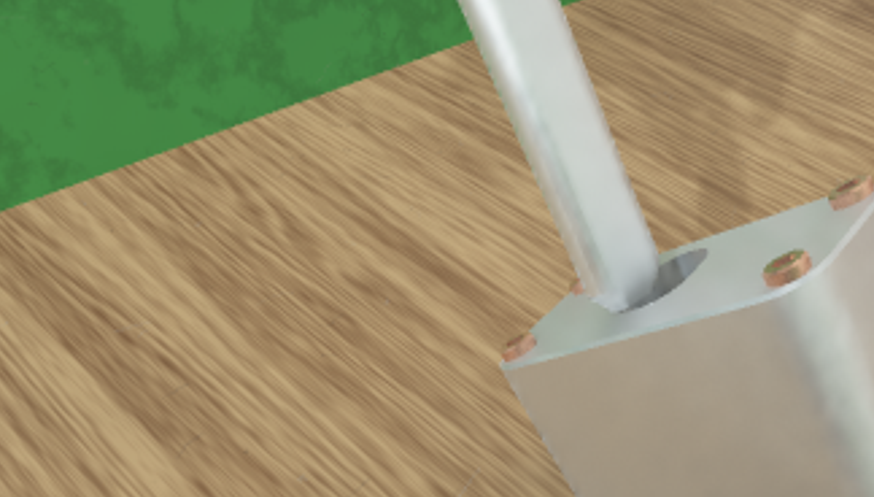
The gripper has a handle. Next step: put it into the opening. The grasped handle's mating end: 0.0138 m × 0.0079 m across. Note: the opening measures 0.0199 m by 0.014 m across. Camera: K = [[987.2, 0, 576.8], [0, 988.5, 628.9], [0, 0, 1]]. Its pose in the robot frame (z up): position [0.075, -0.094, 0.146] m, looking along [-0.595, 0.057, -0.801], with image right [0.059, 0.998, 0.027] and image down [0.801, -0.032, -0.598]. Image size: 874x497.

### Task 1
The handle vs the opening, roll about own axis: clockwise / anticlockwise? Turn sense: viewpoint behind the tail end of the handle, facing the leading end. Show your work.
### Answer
Across its leading end, its midline runs from (613, 312) to (651, 287)
Matched to the opening, that would run from (619, 311) to (645, 288)
So it's rolled about 22° clockwise
Final answer: clockwise
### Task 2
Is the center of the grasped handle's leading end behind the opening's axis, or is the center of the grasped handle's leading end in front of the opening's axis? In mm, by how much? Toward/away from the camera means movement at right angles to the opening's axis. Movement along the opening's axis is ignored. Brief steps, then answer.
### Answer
Leading end at (632, 299), opening at (661, 280)
Gap along the axis ≈ 0.4 mm
Pushed straight in, it lands at (633, 302)
Its miss has a component of 5.8 px toward the viewer
Scale that way ≈ 1.58 px/mm
Offset = 5.8 / 1.58 = 3.7 mm
Final answer: in front, 3.7 mm
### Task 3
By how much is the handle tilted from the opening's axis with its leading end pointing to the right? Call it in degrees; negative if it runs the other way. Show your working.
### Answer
Leading end at (632, 299)
30 mm back along its center line: (554, 110)
If it were straight, that would be at (542, 117)
The difference has a component of 13.5 px to the right
At about 6.91 px/mm, that's 13.5 / 6.91 = 2.0 mm
Its tail end leans asin(2.0 / 30) = 4° that way, so its leading end points to the left
Final answer: -4
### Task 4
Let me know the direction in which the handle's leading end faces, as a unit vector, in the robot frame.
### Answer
[0.36, 0.42, -0.83]
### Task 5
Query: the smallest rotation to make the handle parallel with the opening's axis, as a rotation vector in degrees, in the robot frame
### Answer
[3, 1, 2]
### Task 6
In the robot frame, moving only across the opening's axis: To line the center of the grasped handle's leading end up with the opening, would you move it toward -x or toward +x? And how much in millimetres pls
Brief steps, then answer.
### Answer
Move to the right ≈ 5.5 mm, along [-0.16, 0.88, 0.44]
Move away from the viewer ≈ 3.7 mm, along [-0.93, 0.01, -0.37]
x: 5.5 × -0.16 + 3.7 × -0.93 = -4.3 mm
Final answer: -x, 4.3 mm
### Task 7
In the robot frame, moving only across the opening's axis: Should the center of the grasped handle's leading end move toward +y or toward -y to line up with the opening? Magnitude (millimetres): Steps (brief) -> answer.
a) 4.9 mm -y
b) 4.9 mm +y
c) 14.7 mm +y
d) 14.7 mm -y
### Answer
Move to the right ≈ 5.5 mm, along [-0.16, 0.88, 0.44]
Move away from the viewer ≈ 3.7 mm, along [-0.93, 0.01, -0.37]
y: 5.5 × 0.88 + 3.7 × 0.01 = 4.9 mm
Final answer: b
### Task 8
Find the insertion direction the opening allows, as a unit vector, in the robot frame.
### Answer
[0.33, 0.47, -0.82]
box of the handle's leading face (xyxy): [611, 287, 654, 312]
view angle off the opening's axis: 76°
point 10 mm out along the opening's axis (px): (634, 223)
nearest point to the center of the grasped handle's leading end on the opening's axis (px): (660, 277)
